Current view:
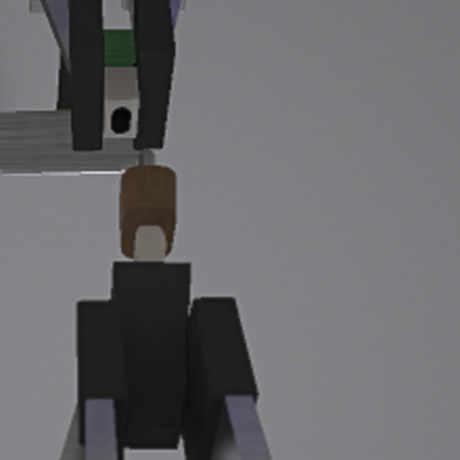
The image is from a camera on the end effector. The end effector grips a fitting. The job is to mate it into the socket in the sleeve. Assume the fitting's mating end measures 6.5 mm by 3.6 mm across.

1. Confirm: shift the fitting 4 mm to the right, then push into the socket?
Not yet. That move goes the wrong way. Tilt the fitting's back end 3° to the right, pivoting on its tip. Shift the fitting 4 mm to the left. Then push it straight in.

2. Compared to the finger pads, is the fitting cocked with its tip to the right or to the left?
Right

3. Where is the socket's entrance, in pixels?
[121, 120]

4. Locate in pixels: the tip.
[146, 161]

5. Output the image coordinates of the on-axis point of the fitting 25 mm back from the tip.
[148, 261]

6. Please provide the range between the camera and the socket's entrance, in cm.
15.1 cm

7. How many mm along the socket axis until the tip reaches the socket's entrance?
12 mm

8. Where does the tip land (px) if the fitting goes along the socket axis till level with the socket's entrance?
[142, 119]

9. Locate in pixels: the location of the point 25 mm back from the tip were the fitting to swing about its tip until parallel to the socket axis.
[154, 262]
